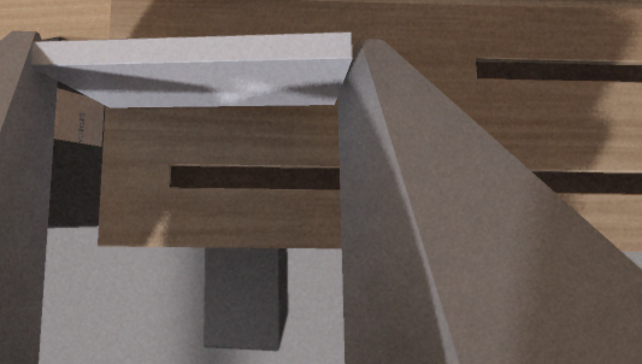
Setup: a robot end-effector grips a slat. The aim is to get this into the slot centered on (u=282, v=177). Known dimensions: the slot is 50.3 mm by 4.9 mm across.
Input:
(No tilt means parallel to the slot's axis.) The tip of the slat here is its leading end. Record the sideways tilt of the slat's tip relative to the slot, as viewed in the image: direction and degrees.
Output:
Right, 10°
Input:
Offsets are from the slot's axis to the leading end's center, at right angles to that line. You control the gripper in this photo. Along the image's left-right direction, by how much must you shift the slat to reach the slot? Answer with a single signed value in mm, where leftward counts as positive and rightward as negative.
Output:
-14 mm
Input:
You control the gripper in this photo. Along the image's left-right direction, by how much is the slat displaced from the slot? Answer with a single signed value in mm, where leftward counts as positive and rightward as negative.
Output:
+14 mm
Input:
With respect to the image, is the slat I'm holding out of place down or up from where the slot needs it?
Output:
up
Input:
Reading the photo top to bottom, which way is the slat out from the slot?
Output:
Toward the top
